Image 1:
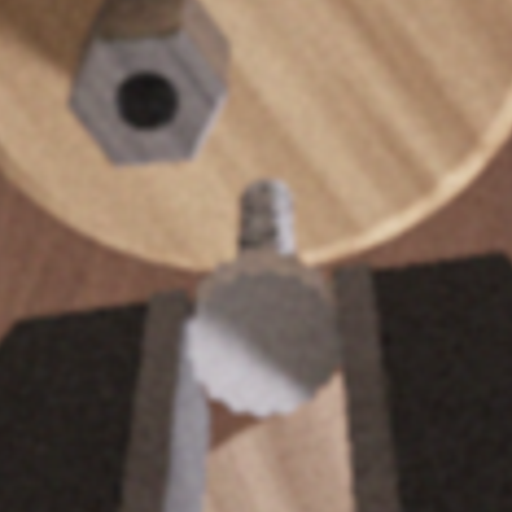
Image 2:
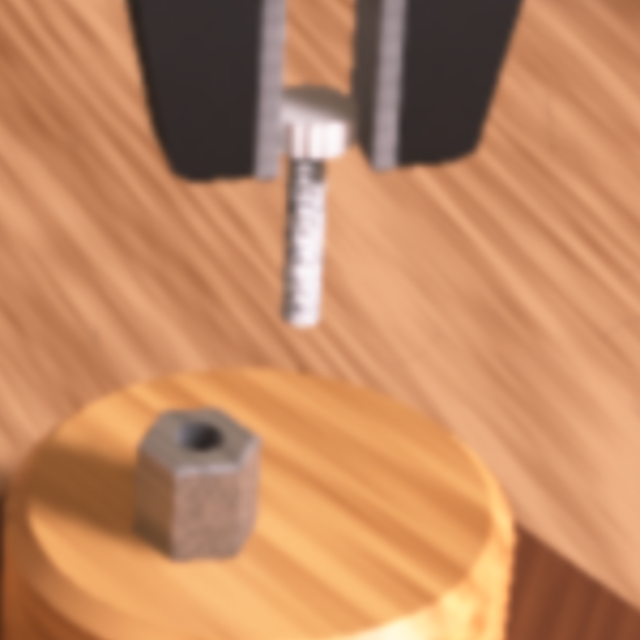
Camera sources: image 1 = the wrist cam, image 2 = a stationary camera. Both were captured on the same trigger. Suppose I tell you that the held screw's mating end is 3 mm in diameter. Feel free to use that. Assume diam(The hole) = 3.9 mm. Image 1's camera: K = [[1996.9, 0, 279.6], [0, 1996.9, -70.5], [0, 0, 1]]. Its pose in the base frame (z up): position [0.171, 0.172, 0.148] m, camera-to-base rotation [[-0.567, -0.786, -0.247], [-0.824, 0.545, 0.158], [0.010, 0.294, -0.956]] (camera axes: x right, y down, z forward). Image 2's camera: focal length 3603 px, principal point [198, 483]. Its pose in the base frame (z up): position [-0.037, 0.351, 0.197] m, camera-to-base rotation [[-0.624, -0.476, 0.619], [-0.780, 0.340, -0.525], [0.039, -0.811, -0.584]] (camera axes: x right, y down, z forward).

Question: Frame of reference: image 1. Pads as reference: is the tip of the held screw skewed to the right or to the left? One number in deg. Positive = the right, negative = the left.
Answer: 0

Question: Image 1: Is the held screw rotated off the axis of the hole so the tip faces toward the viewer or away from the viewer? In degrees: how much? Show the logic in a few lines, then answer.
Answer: Tip at [265, 202]
10 mm back along its center line: [265, 275]
If it were straight, that would be at [266, 288]
The difference has a component of 12.6 px toward the viewer
At about 18.4 px/mm, that's 12.6 / 18.4 = 0.7 mm
Its tail end leans asin(0.7 / 10) = 4° that way, so its tip points away from the viewer
=> away, 4°

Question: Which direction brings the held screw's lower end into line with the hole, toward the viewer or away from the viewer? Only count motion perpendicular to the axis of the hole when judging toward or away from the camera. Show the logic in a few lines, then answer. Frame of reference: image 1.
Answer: Image 1: tip at [265, 202], hole at [146, 101]
Image 2: tip at [299, 317], hole at [199, 437]
Let g be the gap along the axis, d the offset away from image 1's camera, and s the offset to the right in image 1
s ≈ 7.1 mm
In image 1 it looks 4.5 mm out along the axis: 0.38 g + 0.92 d - 0.07 s = 4.5
In image 2 it looks 9.4 mm out along the axis: 0.82 g - 0.57 d + 0.02 s = 9.4
Solving: g = 11.7 mm, d = 0.6 mm
=> toward

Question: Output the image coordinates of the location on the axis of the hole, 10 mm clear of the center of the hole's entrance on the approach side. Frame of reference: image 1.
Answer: [137, 170]

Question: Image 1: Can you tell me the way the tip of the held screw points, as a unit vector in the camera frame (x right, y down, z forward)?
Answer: [-0.01, -0.23, 0.97]

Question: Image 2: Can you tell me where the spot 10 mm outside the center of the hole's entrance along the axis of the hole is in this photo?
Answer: [204, 329]

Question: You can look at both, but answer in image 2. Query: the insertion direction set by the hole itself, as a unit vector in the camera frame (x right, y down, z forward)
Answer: [-0.04, 0.81, 0.58]

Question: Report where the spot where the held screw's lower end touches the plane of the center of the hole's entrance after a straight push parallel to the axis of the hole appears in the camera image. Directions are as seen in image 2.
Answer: [290, 444]

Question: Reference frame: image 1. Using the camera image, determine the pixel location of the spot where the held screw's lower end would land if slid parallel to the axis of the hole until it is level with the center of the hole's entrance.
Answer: [264, 118]
